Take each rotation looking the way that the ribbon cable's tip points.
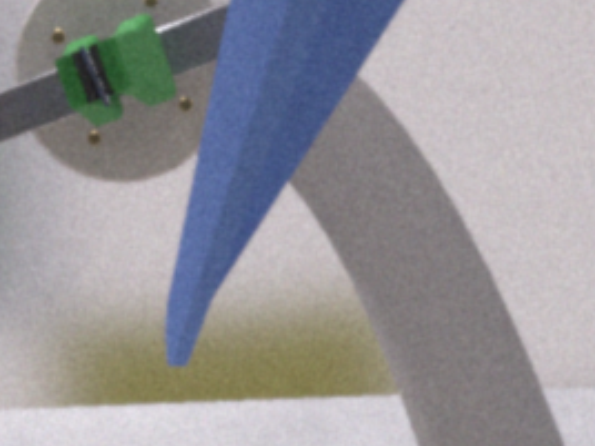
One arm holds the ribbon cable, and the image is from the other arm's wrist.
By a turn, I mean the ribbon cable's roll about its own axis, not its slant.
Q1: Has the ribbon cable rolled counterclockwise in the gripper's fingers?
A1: No
